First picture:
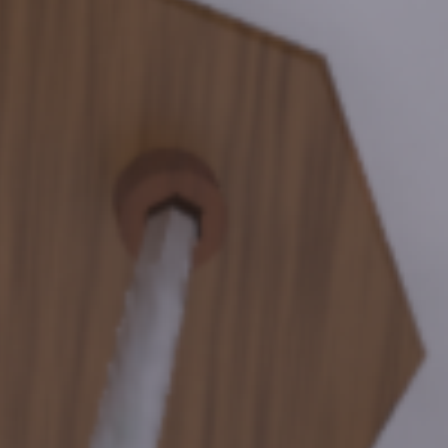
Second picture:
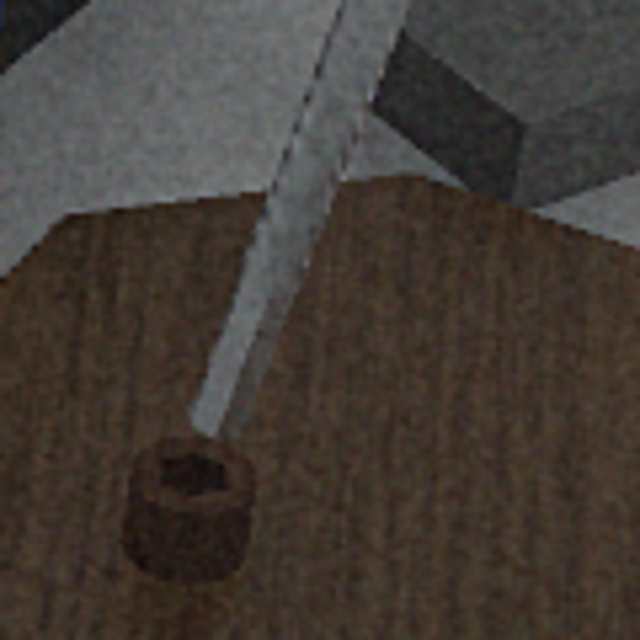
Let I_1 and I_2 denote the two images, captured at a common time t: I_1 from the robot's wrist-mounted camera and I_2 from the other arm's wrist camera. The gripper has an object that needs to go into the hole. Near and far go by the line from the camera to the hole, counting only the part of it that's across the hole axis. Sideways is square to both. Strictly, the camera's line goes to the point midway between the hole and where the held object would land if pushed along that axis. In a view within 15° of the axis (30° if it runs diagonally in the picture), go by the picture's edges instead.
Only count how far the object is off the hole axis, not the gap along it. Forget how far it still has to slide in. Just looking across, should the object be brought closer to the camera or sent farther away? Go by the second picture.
farther away

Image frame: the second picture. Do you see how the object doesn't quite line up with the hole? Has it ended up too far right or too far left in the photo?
It's ended up too far right.

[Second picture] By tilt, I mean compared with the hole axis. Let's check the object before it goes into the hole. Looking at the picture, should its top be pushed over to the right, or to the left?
Left

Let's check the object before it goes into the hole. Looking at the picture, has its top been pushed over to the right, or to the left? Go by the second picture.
Right
